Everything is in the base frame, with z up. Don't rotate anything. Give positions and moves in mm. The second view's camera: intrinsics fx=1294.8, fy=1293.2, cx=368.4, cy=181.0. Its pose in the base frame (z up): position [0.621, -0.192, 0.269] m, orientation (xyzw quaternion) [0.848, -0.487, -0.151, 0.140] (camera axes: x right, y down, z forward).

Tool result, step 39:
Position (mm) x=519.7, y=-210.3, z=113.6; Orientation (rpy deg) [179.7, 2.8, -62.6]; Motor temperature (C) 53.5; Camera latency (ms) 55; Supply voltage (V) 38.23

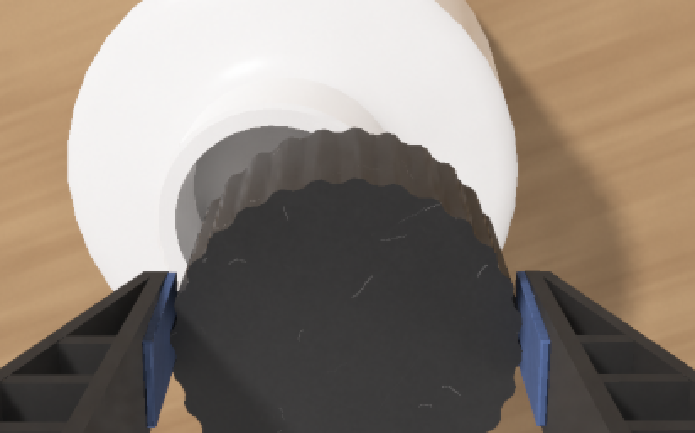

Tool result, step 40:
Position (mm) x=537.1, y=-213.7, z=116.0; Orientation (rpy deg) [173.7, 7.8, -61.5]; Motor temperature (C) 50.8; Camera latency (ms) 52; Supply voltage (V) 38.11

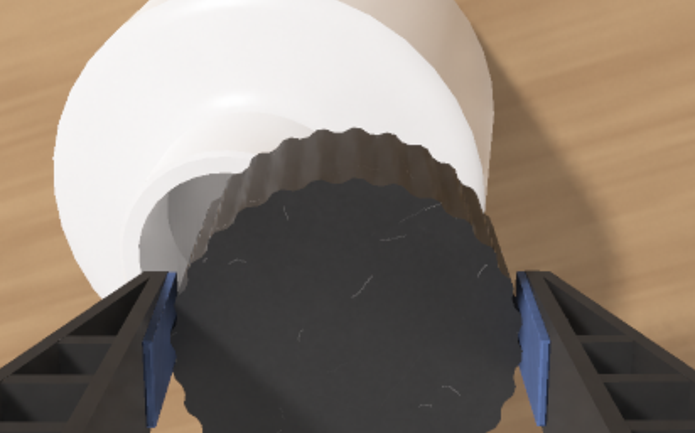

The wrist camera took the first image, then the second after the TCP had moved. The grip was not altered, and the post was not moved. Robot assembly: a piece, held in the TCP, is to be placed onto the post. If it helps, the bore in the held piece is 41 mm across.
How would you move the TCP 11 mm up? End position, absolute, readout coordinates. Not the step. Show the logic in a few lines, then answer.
Now at x=537.1, y=-213.7, z=116.0
Move by x=0.0, y=0.0, z=11.0
x: 537.1 + 0.0 = 537.1
y: -213.7 + 0.0 = -213.7
z: 116.0 + 11.0 = 127.0
So: x=537.1, y=-213.7, z=127.0
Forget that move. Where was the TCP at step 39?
x=519.7, y=-210.3, z=113.6
